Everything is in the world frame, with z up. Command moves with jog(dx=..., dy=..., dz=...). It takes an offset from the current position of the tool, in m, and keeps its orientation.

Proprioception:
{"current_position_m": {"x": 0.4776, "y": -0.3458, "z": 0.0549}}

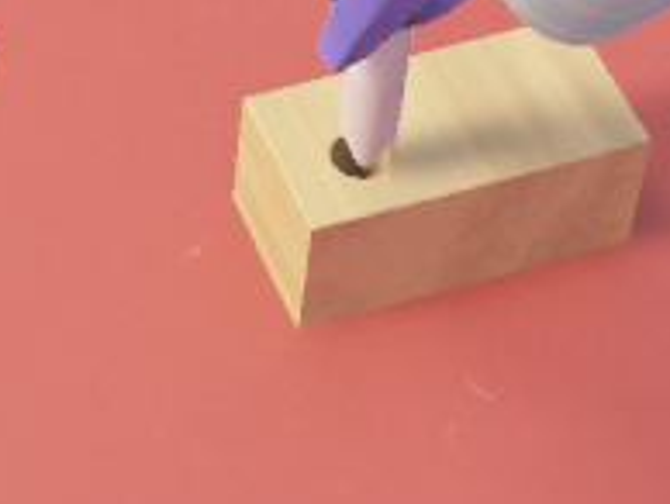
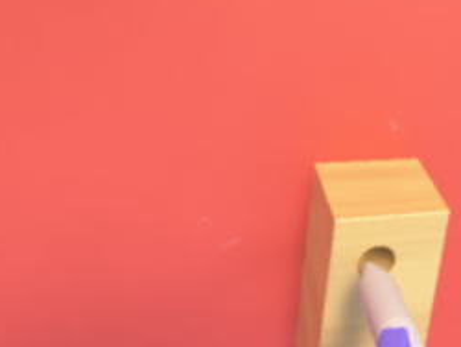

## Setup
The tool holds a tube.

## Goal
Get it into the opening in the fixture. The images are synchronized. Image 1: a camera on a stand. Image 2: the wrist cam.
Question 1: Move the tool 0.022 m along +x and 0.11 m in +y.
jog(dx=0.0220, dy=0.1100, dz=0.0000)
